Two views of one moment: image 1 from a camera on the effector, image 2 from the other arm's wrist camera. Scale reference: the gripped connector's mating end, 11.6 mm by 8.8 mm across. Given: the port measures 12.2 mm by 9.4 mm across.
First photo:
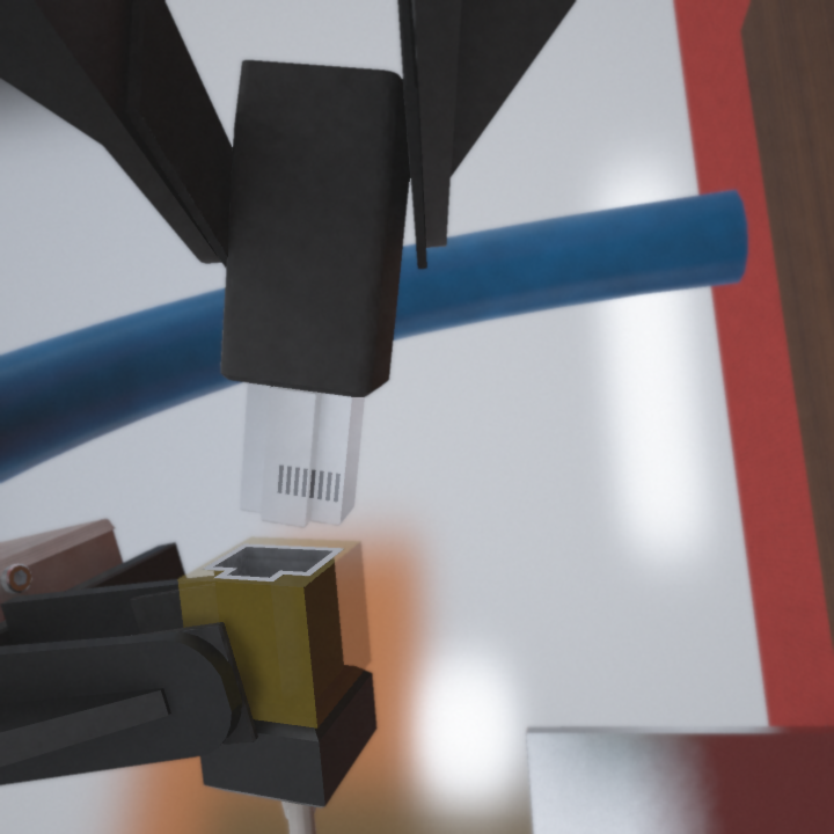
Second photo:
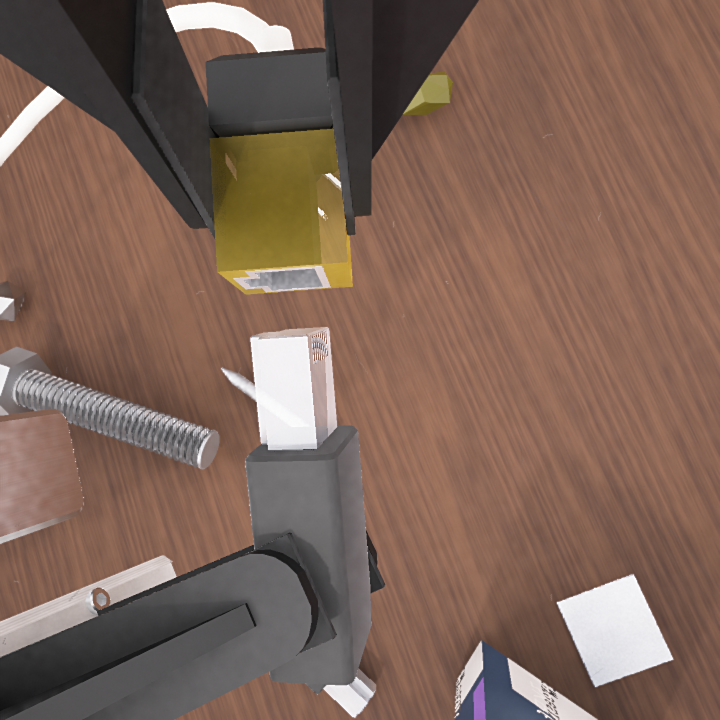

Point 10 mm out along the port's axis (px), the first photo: (265, 476)
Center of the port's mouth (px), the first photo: (274, 559)
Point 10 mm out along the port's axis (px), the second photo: (296, 357)
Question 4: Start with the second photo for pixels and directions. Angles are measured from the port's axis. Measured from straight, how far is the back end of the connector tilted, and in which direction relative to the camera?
11°, away from the camera
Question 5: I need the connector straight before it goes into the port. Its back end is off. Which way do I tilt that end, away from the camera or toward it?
Toward the camera.
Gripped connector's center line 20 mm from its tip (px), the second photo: (308, 474)
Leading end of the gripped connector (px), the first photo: (298, 509)
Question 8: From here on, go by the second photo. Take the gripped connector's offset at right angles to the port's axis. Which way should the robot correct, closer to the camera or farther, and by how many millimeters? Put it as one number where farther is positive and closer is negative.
-4.2 mm
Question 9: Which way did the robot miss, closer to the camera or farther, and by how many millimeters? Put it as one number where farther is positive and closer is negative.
+4.2 mm
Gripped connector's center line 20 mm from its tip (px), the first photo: (312, 336)
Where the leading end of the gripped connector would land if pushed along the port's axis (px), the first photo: (303, 562)
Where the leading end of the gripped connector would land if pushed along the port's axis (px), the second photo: (292, 286)
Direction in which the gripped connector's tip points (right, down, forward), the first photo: [-0.11, 0.97, 0.20]
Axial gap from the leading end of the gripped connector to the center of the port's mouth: 6.3 mm
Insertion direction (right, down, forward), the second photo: [-0.07, -1.00, 0.06]
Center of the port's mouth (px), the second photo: (291, 280)
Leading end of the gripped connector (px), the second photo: (295, 331)
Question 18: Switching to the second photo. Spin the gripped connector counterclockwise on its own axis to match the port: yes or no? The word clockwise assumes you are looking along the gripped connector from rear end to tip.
No
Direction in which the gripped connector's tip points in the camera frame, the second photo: [-0.08, -0.99, -0.13]
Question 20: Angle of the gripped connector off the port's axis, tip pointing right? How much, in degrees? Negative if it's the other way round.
-2
